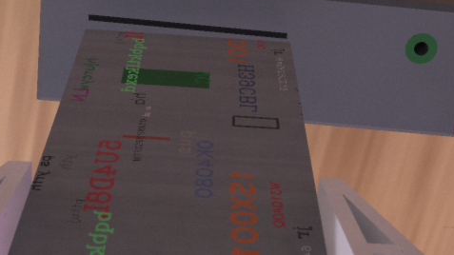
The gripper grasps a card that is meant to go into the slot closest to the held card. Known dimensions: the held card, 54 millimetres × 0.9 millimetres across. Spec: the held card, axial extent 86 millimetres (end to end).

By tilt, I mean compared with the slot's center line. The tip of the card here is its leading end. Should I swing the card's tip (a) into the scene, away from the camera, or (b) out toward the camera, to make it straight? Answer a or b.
a
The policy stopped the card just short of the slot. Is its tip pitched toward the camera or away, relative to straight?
Its tip is pitched toward the camera.
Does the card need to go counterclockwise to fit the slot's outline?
No
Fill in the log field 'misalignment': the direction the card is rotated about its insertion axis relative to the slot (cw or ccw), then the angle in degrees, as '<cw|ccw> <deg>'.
ccw 2
